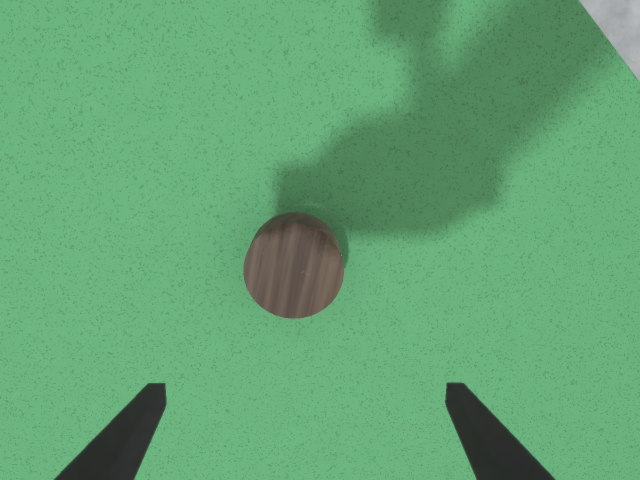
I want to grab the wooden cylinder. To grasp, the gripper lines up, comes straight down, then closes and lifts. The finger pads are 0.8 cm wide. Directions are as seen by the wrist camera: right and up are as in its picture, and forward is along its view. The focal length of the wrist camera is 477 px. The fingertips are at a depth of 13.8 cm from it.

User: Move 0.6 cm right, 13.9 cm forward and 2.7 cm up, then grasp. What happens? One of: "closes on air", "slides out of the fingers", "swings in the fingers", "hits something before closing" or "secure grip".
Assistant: hits something before closing
